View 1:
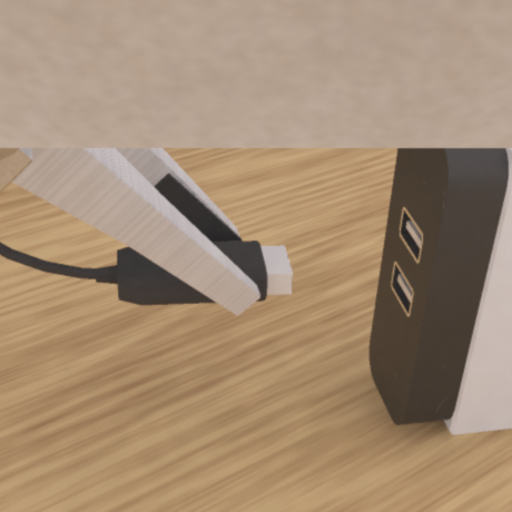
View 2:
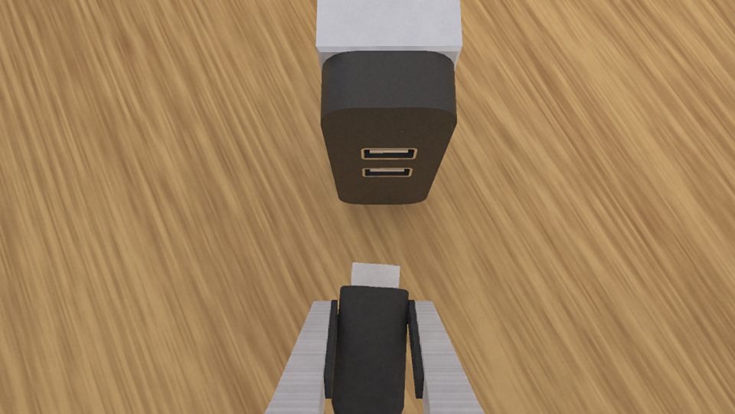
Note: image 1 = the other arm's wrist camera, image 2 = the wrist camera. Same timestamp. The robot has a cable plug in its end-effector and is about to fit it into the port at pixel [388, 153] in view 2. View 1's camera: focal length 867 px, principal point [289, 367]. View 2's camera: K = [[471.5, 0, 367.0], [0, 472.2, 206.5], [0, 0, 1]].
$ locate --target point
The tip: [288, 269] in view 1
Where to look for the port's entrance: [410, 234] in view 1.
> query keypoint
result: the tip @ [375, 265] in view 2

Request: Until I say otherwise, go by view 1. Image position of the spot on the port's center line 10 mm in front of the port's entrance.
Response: [377, 236]

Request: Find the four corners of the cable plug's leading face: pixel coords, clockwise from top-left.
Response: [284, 245], [293, 273], [291, 294], [283, 266]

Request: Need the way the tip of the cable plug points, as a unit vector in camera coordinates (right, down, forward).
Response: [0.99, -0.05, 0.16]

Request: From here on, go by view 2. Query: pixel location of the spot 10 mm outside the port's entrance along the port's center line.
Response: [389, 183]

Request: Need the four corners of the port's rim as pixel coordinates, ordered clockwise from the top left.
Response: [363, 149], [414, 149], [412, 158], [364, 158]

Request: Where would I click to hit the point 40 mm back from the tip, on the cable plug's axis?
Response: [368, 398]

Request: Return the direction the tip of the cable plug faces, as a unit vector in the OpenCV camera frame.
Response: [0.06, -0.96, 0.26]

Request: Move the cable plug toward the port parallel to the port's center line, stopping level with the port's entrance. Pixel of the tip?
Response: [375, 166]

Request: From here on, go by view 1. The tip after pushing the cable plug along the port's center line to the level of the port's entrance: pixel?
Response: [400, 262]

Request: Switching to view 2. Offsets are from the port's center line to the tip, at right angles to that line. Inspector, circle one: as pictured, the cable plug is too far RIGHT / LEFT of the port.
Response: Left

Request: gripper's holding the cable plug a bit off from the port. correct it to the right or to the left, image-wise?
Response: to the right

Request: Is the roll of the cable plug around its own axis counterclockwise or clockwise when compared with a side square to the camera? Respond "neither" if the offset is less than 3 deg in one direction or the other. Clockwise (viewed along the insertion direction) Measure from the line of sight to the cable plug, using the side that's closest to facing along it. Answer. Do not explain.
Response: neither

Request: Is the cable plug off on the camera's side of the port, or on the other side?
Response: the other side

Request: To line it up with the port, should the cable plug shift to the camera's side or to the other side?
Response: the camera's side

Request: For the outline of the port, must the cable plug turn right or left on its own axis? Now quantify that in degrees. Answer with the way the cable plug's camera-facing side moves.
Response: 0 deg

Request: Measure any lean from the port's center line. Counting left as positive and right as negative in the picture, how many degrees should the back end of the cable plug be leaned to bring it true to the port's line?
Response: -4°

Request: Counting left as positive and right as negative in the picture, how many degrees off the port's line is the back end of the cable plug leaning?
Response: 4°

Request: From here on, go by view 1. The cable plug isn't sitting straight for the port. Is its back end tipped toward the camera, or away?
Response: Away

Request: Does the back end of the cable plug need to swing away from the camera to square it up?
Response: No
